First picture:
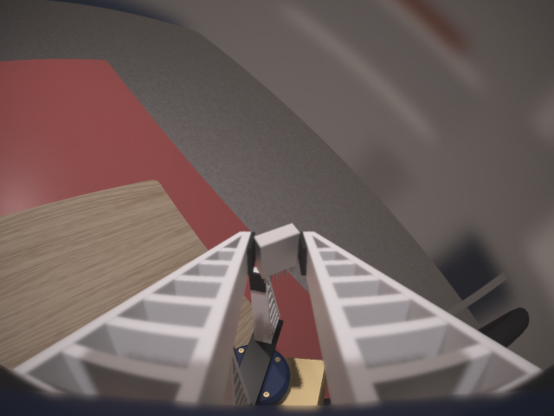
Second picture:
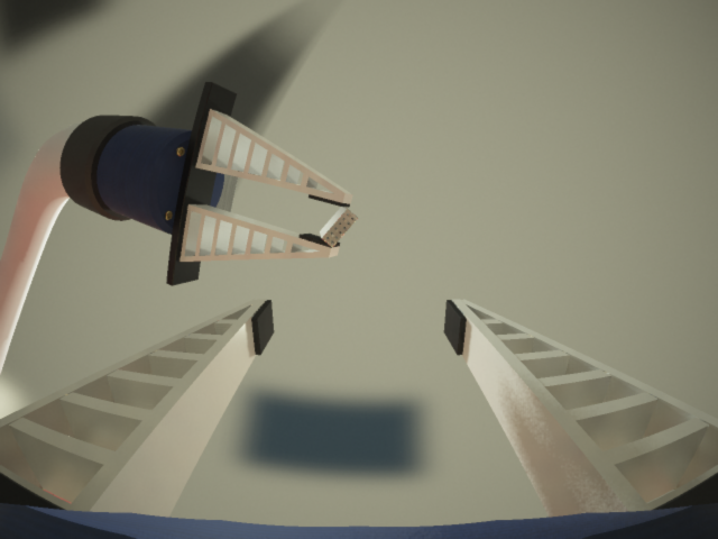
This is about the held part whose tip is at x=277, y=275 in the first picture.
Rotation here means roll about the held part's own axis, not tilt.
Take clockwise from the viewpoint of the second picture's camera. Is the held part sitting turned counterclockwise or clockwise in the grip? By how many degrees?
Clockwise, 27.0°

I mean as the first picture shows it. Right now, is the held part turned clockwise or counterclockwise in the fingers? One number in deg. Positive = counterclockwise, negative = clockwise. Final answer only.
+27.0

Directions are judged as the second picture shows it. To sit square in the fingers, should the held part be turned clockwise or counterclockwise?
Counterclockwise
